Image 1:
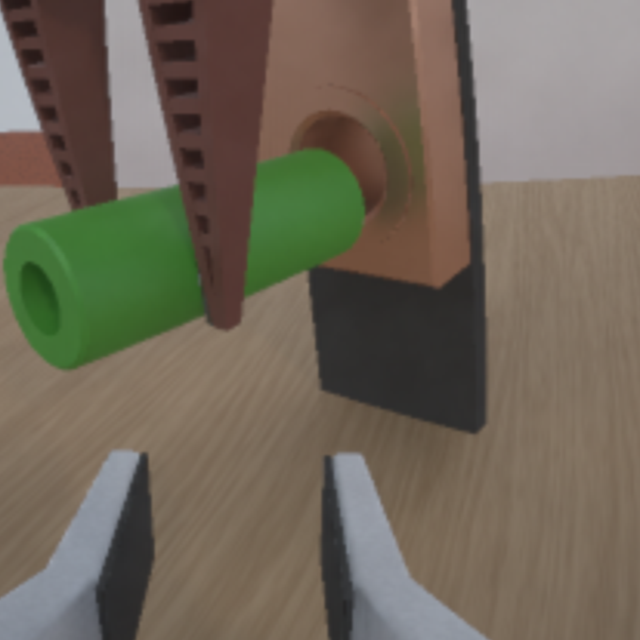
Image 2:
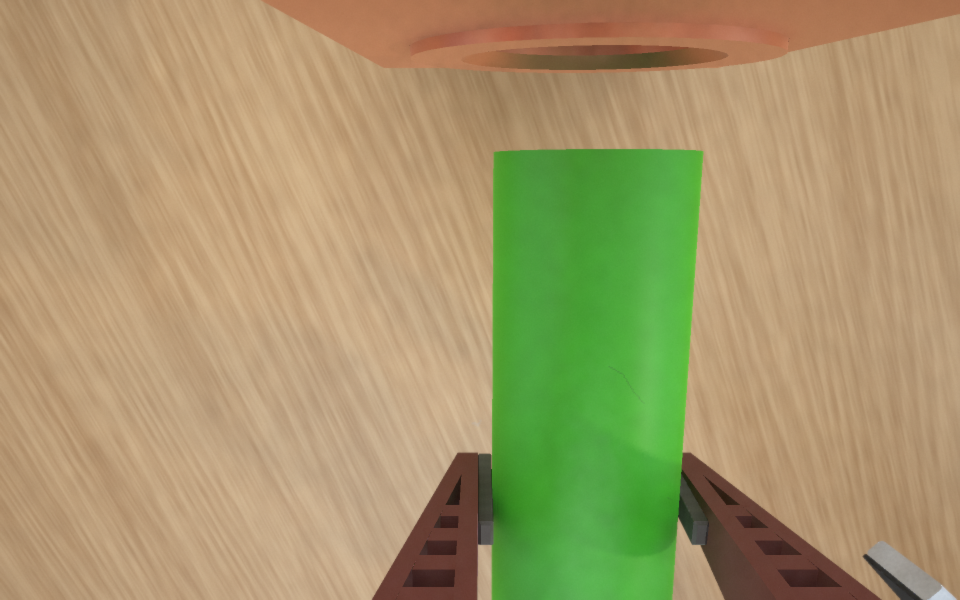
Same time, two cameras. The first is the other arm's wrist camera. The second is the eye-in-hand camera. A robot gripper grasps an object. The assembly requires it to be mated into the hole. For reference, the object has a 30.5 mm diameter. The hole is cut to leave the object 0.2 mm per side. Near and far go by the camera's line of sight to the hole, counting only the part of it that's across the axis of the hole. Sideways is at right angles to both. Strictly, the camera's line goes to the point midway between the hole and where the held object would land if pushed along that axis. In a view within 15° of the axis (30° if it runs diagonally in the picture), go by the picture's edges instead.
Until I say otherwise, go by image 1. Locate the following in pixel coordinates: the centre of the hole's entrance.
[336, 169]
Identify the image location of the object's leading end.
[318, 203]
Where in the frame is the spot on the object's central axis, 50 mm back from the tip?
[179, 253]
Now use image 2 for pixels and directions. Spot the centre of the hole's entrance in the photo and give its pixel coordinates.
[590, 59]
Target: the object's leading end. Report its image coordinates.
[595, 152]
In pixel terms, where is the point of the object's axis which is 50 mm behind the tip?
[584, 462]
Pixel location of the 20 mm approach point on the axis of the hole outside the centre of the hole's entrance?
[583, 208]
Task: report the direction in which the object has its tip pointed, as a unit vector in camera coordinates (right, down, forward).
[0.00, -0.98, -0.20]
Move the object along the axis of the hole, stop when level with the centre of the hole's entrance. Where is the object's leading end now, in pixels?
[599, 63]
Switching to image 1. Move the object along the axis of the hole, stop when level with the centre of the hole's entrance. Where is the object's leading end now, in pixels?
[345, 190]
